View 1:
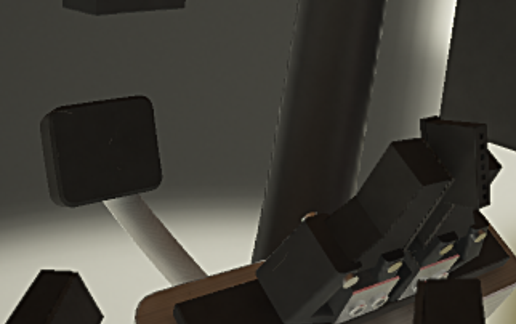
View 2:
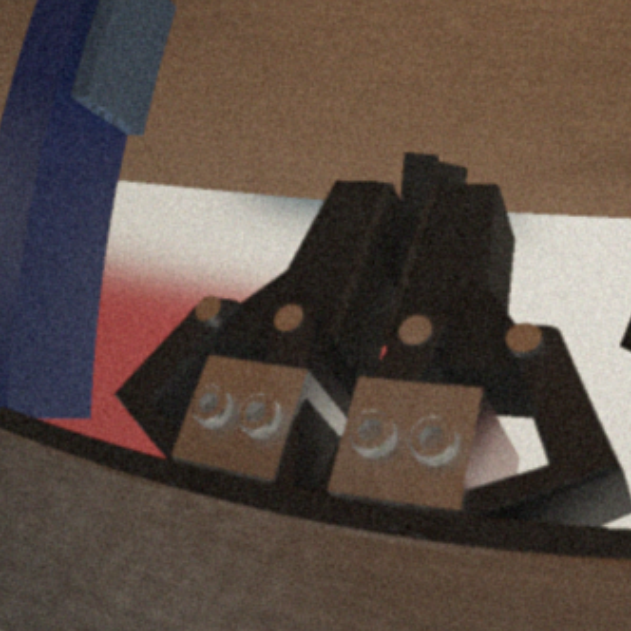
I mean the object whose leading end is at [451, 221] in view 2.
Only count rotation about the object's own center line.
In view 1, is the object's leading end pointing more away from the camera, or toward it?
Toward
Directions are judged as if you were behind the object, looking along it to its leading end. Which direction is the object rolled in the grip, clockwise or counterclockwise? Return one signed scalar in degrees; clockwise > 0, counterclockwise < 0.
4
